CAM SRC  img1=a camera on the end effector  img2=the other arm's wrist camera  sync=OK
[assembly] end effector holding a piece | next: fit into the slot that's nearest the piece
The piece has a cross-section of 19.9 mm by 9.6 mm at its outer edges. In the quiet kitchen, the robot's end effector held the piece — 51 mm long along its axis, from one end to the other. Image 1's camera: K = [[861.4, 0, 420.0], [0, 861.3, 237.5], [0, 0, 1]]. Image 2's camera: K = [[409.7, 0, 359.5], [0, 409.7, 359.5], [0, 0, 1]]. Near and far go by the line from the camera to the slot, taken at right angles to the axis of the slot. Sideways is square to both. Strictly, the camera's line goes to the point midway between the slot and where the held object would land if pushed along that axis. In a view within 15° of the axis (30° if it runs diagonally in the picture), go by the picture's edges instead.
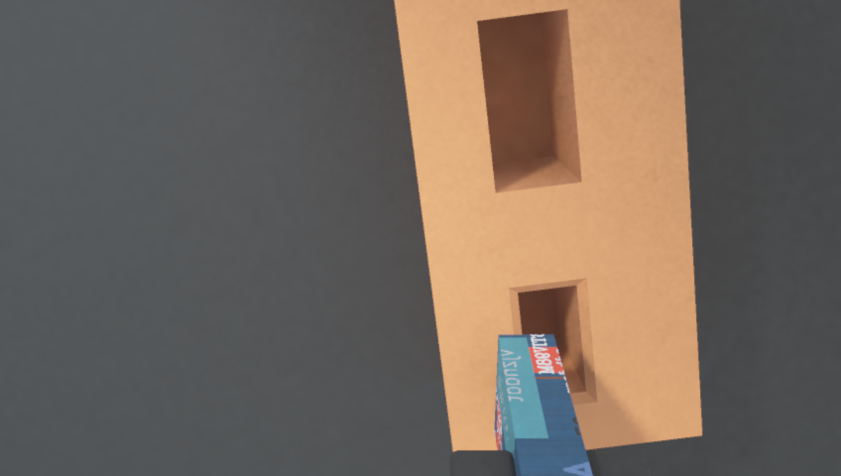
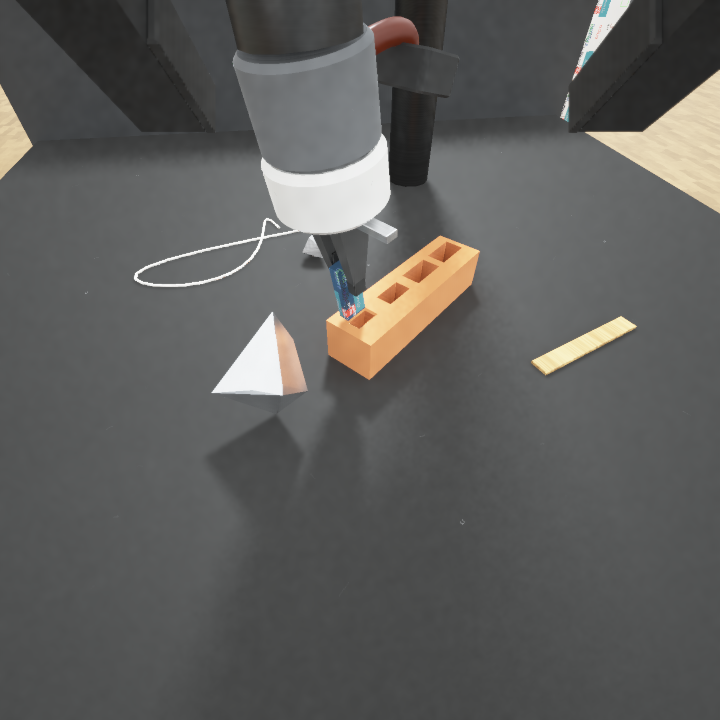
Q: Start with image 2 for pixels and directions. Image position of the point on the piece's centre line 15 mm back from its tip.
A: (350, 298)
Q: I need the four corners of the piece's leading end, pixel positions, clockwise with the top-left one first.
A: (340, 315), (357, 302), (365, 307), (348, 321)
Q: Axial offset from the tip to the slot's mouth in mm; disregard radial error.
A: 5.5 mm
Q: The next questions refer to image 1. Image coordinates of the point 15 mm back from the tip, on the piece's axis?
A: (533, 434)
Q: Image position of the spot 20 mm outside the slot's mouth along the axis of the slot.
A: (574, 391)
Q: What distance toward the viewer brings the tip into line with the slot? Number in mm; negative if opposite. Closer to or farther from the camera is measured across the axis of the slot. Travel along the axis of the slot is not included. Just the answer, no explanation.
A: 2.2
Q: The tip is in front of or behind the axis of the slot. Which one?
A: Behind
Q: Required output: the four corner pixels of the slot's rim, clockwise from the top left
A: (518, 295), (578, 287), (587, 395), (529, 402)
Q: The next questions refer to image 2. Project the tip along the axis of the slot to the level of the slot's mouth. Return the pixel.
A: (352, 316)
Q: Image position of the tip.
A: (352, 311)
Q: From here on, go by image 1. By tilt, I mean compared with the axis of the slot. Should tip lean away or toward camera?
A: away
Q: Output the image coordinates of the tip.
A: (523, 382)
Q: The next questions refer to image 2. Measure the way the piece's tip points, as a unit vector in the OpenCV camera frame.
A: [0.12, 0.60, 0.79]
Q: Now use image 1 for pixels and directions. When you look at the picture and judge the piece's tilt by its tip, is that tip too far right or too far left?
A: The tip is too far right.
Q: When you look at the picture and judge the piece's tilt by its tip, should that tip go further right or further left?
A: The tip should go further left.
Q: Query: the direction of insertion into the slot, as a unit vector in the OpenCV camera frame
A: [-0.02, -0.24, 0.97]
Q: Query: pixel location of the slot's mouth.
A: (553, 346)
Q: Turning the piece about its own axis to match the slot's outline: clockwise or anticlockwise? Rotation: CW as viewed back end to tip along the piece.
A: Anticlockwise
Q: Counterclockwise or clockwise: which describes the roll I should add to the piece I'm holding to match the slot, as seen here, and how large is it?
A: Counterclockwise, 7°.
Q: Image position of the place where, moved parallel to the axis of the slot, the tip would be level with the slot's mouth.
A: (519, 370)
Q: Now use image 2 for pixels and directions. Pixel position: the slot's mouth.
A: (362, 317)
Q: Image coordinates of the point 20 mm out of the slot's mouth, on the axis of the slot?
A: (362, 298)
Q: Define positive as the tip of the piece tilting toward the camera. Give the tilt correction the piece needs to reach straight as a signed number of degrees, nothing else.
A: 6
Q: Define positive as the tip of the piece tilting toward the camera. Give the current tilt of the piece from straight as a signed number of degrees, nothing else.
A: -6
